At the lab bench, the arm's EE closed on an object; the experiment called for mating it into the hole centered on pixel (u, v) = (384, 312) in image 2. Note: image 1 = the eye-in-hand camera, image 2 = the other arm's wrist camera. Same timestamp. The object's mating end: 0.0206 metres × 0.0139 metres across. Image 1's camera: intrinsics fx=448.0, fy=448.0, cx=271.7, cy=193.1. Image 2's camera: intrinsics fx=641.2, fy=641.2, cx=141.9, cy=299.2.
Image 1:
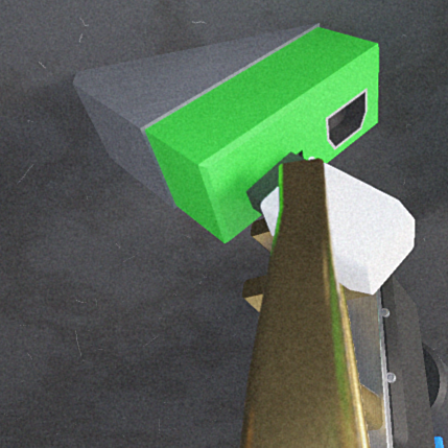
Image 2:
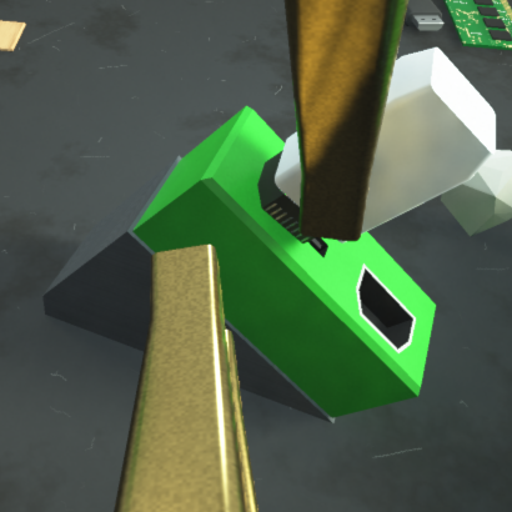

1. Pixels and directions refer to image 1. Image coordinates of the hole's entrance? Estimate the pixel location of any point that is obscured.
(347, 121)

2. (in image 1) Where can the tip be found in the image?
(273, 185)

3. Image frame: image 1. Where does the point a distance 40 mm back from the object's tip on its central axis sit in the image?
(373, 245)

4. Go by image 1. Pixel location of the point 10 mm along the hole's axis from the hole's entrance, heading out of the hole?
(369, 130)

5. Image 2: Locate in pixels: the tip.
(287, 207)

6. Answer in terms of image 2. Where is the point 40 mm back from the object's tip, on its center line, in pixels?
(435, 117)

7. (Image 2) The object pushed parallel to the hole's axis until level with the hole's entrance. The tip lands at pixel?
(282, 210)

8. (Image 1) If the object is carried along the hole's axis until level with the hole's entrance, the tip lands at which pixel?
(269, 183)

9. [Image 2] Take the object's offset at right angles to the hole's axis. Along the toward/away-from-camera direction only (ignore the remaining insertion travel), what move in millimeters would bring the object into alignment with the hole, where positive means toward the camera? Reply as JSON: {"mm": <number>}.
{"mm": -20}

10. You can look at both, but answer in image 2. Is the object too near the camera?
Yes

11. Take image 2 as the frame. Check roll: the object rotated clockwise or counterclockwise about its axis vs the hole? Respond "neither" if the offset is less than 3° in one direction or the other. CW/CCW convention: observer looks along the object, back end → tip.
Counterclockwise

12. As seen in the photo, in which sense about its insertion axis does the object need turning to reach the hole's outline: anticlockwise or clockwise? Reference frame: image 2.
clockwise
